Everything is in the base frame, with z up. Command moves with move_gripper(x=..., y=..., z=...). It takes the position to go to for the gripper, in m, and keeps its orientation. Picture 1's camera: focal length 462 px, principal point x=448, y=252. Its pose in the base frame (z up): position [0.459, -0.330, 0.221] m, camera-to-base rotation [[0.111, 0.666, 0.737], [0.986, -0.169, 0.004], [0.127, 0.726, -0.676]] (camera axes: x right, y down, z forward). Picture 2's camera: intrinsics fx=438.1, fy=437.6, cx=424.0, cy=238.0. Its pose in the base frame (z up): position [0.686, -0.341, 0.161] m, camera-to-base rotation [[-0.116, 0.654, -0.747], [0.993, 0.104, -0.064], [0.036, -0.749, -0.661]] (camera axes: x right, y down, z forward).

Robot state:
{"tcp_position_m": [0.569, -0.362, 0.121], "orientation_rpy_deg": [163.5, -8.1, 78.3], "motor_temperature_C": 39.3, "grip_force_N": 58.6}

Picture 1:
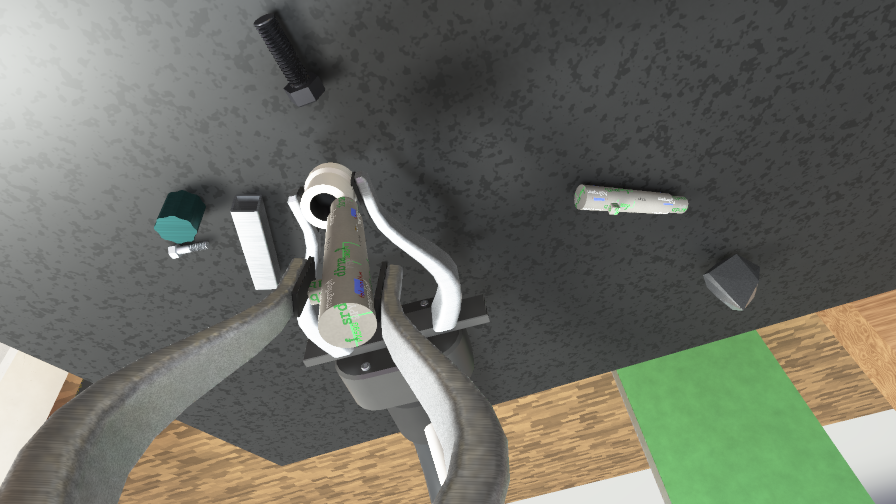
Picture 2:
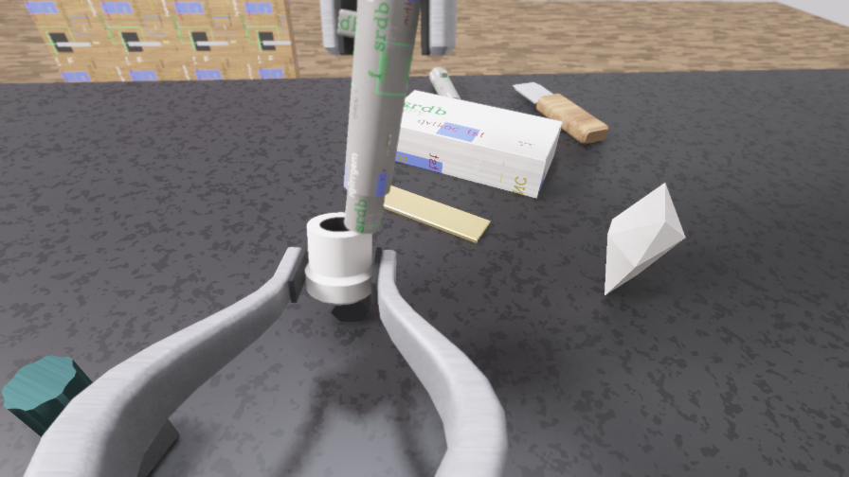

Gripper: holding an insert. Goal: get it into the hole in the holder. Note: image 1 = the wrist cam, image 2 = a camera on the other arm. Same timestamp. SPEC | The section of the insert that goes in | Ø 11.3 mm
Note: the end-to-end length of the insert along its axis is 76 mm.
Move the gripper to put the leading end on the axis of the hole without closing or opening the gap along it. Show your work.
Now at [0.569, -0.362, 0.121]
Move by [-0.001, -0.008, -0.001]
x: 0.569 - 0.001 = 0.568
y: -0.362 - 0.008 = -0.370
z: 0.121 - 0.001 = 0.120
Final answer: move_gripper(x=0.568, y=-0.370, z=0.120)
